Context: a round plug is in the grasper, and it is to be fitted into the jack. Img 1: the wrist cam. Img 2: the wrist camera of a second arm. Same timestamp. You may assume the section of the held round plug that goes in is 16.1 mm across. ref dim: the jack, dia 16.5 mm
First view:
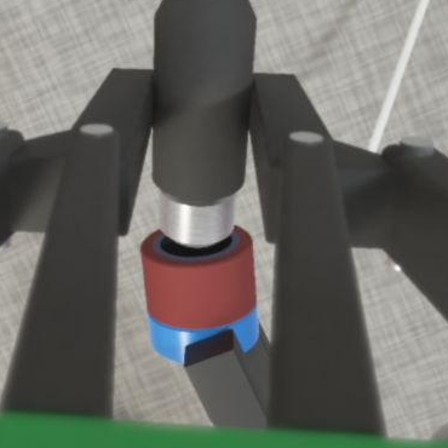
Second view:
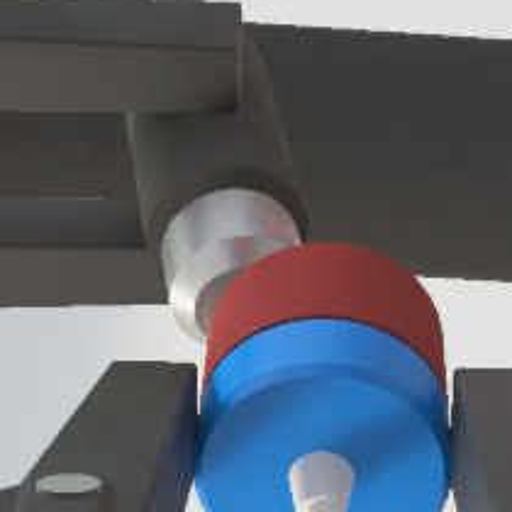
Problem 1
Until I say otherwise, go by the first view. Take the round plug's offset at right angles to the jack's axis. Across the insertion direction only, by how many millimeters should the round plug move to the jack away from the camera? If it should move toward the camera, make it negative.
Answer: +9.3 mm
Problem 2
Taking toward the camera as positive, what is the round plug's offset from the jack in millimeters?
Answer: 9.3 mm
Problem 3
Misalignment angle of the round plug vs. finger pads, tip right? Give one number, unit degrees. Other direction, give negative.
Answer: 0
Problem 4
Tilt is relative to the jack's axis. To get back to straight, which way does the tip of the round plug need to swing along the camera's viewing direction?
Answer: Toward the camera
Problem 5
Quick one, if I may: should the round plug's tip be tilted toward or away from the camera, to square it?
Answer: Toward
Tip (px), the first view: (195, 232)
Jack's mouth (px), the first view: (196, 241)
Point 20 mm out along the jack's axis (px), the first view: (188, 158)
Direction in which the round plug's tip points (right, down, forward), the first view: [0.00, 0.88, 0.47]
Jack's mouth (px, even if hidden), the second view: (325, 344)
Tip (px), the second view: (243, 307)
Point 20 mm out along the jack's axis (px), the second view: (327, 254)
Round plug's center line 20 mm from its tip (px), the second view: (221, 206)
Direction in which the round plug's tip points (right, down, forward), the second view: [0.11, 0.68, -0.72]
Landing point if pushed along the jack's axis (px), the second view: (240, 337)
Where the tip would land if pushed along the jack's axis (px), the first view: (198, 259)
